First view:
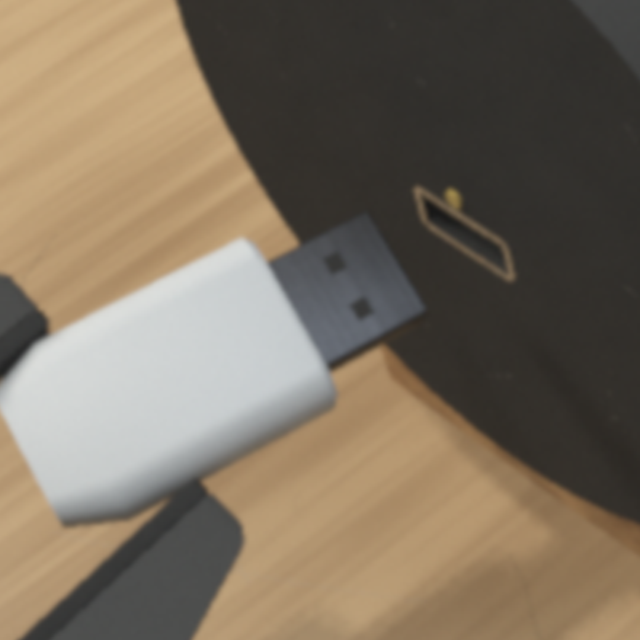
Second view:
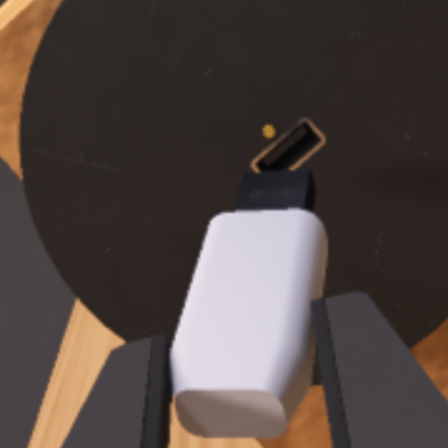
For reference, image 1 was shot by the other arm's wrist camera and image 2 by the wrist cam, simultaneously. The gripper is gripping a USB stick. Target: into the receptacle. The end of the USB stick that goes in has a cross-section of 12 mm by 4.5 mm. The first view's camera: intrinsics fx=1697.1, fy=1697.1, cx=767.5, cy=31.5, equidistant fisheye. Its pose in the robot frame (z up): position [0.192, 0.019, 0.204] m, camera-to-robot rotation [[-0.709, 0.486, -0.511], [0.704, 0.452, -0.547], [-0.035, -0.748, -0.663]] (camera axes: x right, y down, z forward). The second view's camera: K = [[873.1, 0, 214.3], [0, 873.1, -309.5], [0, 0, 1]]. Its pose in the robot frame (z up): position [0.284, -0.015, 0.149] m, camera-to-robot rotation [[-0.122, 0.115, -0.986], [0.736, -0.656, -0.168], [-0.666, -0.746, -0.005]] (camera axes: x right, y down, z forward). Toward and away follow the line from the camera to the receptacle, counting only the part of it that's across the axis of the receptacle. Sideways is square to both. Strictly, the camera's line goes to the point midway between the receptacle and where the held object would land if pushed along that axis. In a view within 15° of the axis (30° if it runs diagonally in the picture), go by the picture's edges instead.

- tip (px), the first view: [395, 266]
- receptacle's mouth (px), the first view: [464, 233]
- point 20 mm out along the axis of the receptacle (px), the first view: [320, 355]
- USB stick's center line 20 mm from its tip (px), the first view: [221, 358]
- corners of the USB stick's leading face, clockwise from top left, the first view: [367, 208], [428, 310], [424, 323], [364, 223]
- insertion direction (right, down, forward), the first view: [0.62, -0.54, 0.58]
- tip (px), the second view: [279, 181]
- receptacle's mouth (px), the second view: [288, 152]
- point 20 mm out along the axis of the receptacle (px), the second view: [295, 223]
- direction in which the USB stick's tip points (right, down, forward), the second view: [0.22, -0.16, 0.96]
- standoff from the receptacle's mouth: 8 mm
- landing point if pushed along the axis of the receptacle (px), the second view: [277, 156]
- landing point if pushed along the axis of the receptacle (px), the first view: [450, 220]
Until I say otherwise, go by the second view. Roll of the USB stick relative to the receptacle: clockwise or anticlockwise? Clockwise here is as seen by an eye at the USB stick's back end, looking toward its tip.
clockwise
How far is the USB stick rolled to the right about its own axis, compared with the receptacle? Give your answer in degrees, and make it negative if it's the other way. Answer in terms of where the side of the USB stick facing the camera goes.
29
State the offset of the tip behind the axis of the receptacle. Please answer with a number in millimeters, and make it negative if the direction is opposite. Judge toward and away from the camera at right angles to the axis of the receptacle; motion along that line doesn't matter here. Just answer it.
1
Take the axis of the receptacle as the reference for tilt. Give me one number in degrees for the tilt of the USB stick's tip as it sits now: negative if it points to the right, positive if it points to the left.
-12°
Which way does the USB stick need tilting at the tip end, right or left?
Left
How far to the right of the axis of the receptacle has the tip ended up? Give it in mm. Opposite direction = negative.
-2
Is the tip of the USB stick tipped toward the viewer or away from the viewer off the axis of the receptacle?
toward
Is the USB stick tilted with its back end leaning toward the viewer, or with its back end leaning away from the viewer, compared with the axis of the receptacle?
away
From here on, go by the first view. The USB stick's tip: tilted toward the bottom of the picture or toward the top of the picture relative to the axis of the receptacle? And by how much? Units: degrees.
12° down
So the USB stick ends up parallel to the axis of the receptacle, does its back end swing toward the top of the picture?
no
